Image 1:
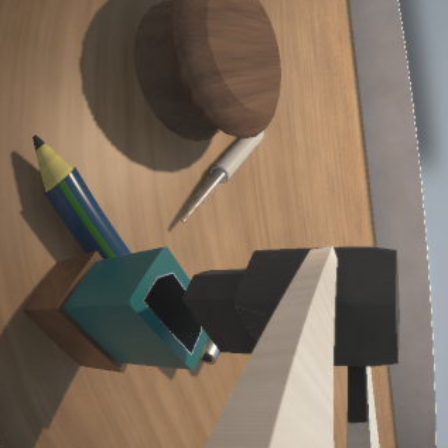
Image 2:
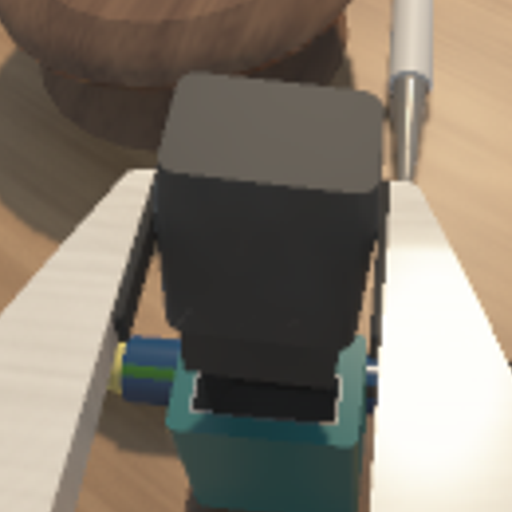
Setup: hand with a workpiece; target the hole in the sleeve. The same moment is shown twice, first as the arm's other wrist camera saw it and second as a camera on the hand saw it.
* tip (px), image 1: (209, 308)
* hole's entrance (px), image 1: (178, 310)
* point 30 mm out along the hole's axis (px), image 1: (271, 306)
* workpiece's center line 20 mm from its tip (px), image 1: (279, 309)
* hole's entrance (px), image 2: (267, 382)
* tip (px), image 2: (262, 346)
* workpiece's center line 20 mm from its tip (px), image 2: (266, 271)
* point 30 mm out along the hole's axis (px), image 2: (250, 280)
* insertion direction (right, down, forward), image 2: [0.05, 0.68, 0.73]
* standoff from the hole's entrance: 11.4 mm
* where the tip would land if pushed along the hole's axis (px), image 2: (268, 380)
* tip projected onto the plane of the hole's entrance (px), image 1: (178, 310)
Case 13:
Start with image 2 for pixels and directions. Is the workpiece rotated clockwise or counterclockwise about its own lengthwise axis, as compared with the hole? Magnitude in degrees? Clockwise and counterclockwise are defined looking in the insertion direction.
1.0° counterclockwise
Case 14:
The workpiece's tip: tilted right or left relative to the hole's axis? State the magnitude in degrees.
6.1° left
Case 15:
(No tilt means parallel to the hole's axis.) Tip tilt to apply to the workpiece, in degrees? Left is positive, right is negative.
-6.1°
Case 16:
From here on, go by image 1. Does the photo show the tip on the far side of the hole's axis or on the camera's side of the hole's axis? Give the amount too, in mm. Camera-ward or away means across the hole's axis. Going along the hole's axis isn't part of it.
0.2 mm to the far side
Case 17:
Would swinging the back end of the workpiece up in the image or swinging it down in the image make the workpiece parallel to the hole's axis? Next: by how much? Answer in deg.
2.7° up
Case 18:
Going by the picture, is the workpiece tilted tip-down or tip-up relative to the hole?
tip-up
